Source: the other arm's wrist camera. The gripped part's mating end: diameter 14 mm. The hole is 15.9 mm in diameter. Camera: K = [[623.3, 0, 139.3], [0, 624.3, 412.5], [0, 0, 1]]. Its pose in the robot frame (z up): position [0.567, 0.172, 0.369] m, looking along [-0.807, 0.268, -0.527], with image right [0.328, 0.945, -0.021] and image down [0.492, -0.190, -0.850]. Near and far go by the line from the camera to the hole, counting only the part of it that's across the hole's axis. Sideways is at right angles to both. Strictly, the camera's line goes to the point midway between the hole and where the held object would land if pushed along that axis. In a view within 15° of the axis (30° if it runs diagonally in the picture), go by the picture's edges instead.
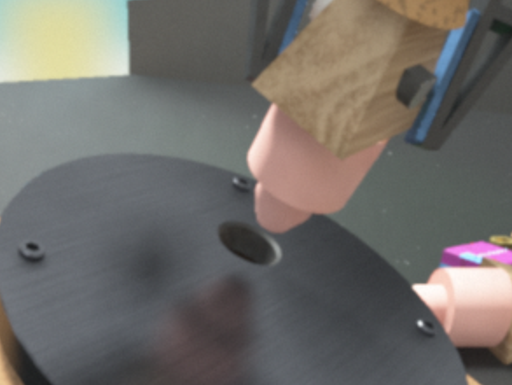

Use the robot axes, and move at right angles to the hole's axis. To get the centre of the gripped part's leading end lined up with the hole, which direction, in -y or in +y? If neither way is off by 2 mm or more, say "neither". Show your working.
Move right ≈ -2.4 mm, along [0.55, 0.73, -0.40]
Move away from the camera ≈ 3.6 mm, along [-0.75, 0.65, 0.16]
y: -2.4 × 0.73 + 3.6 × 0.65 = 0.6 mm
So: neither
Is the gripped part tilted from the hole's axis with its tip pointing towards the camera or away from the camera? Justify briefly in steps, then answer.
Tip at [271, 220]
30 mm back along its center line: [340, 103]
If it were straight, that would be at [339, 95]
The difference has a component of 5.7 px towards the camera
At about 1.57 px/mm, that's 5.7 / 1.57 = 3.6 mm
Its back end leans asin(3.6 / 30) = 7° that way, so its tip points away from the camera
So: Away
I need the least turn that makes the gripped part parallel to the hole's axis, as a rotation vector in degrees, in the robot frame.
[-3, -6, 3]
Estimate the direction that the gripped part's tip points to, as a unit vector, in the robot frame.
[-0.48, -0.15, -0.86]
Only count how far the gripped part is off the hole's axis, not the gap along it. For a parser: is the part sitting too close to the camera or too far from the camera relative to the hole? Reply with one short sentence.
It is too close to the camera.
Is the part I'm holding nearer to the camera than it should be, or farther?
It's nearer than it should be.
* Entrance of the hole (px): [249, 242]
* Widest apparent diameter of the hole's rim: 63 px
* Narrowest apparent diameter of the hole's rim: 32 px
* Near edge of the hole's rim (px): [241, 256]
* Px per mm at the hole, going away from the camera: 2.0
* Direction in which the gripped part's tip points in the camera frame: [-0.28, 0.53, 0.80]
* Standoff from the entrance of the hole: 9.5 mm
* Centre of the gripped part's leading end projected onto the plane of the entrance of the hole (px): [254, 253]
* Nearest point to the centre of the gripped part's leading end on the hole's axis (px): [266, 210]
